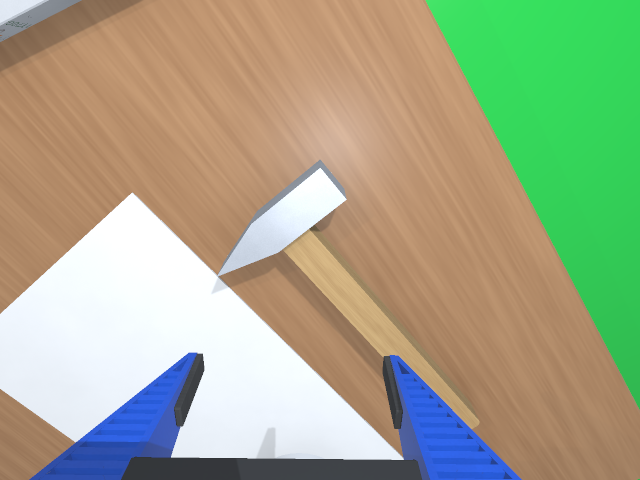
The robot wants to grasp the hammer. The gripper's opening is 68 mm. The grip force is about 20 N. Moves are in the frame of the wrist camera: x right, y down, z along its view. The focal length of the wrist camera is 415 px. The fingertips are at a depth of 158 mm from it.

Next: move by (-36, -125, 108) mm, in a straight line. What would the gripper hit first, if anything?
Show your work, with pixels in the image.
Path of the gripper's tip: (293, 362) to (247, 117)
Height above the table: 162 mm to 14 mm
Nothing is in the way.
Answer: Nothing
